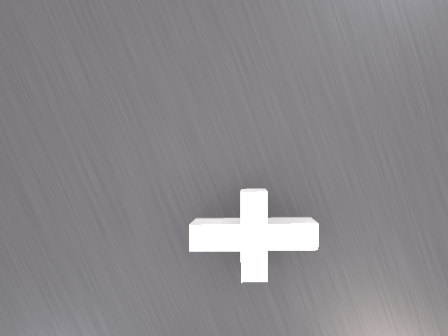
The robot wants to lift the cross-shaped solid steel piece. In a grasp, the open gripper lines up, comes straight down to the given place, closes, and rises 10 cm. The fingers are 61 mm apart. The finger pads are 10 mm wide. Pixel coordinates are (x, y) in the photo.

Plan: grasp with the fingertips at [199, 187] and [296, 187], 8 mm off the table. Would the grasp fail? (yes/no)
no
